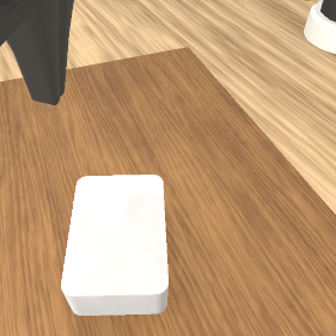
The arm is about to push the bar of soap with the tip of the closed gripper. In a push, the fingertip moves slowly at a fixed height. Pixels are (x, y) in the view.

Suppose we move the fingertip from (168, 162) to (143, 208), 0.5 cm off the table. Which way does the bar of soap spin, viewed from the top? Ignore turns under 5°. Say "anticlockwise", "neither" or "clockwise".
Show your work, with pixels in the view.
In the view, it goes mostly down.
The center of mass is at (119, 240). Projected to the push's height, it's at (120, 246).
The push's line passes through the center of mass.
Pushing down, through the center of mass, slides it with almost no turn.
Answer: neither
